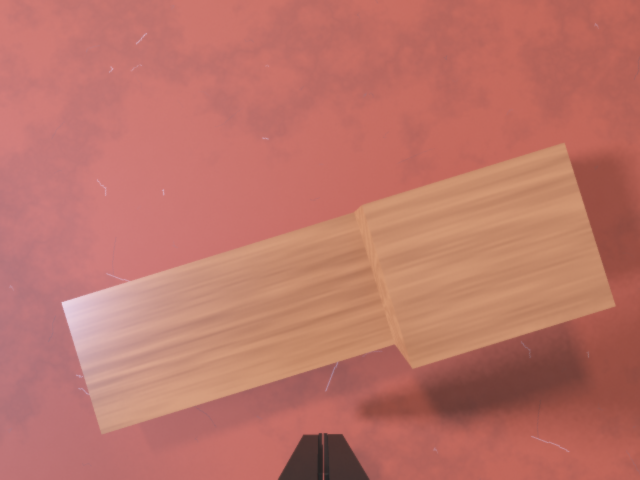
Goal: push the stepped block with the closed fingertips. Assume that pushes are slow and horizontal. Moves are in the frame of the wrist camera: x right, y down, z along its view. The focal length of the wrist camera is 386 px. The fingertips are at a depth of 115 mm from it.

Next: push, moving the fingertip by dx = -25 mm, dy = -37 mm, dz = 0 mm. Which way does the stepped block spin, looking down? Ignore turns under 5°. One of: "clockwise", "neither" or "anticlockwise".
clockwise

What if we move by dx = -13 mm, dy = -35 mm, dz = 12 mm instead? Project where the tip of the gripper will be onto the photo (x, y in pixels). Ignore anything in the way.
(283, 316)

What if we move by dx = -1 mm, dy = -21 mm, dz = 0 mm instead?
(320, 372)
